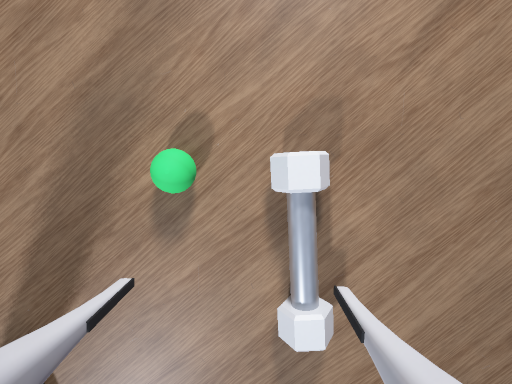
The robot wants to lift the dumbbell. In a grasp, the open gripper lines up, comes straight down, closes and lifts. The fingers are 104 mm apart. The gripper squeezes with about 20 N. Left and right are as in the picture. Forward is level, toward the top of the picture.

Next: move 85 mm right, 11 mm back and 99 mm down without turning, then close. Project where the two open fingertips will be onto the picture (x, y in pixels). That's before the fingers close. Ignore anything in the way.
(281, 247) and (403, 251)

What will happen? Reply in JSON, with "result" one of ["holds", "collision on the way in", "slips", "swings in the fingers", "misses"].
{"result": "holds"}

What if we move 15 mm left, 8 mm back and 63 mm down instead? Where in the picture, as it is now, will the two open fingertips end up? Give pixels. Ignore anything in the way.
(149, 257) and (290, 262)

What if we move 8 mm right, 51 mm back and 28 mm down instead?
(169, 340) and (333, 347)

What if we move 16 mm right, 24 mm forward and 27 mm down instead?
(177, 225) and (349, 231)

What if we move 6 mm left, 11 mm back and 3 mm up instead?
(120, 305) and (322, 313)

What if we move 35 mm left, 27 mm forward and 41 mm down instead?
(104, 215) and (264, 221)

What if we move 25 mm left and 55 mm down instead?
(132, 250) and (279, 255)

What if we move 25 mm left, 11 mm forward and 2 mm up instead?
(84, 263) and (287, 271)

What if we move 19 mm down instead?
(149, 268) and (325, 275)
